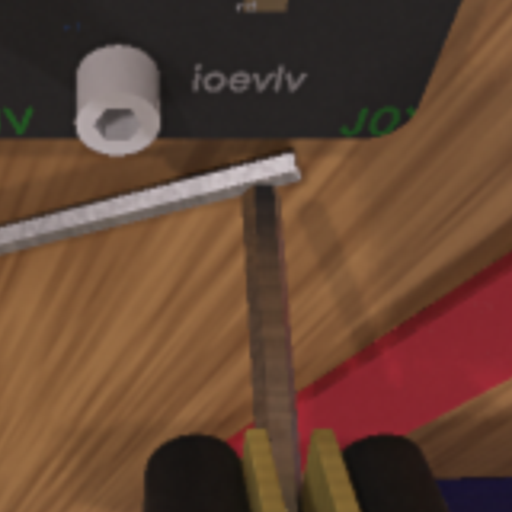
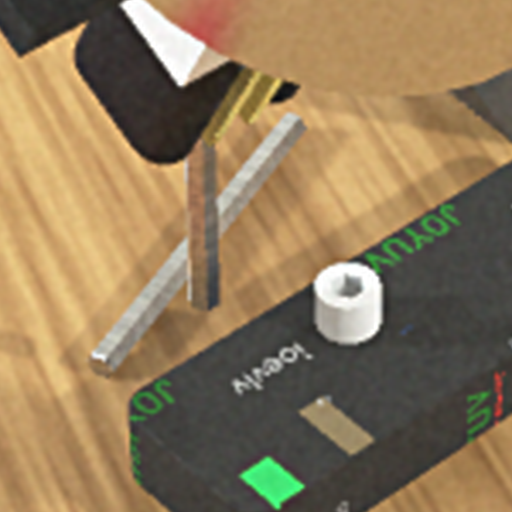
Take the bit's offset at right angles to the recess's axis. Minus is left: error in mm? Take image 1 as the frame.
15.8 mm
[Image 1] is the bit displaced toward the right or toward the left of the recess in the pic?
toward the right
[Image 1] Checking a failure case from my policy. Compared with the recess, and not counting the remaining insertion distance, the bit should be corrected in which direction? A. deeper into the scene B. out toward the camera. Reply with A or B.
B
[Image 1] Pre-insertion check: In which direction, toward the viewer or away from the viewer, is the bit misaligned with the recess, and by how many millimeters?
Away from the viewer, 12.9 mm
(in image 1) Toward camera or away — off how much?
12.9 mm away from the camera.
